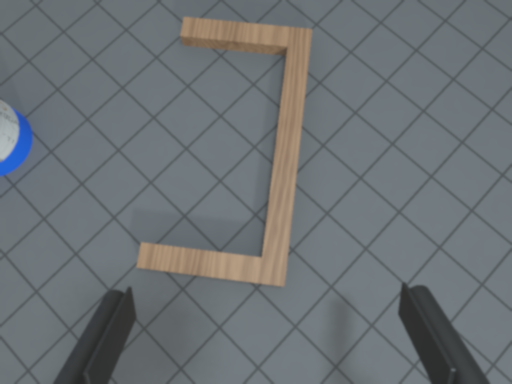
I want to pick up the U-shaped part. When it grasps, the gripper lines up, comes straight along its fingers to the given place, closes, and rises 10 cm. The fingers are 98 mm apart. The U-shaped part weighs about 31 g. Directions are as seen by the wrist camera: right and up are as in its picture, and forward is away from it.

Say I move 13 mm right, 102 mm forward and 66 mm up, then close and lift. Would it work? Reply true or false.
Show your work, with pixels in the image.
Open fingertips: (205, 152) and (362, 149)
Their height above the table: 8 mm
Way in: clear.
The fingers overlap it by 8 mm from their tips.
Width at the pads: 16 mm
Once gripped, the pads press on it about 10° from head-on.
Weight: about 31 g
Center of mass: (255, 146)
The pads can hold that.
Answer: true
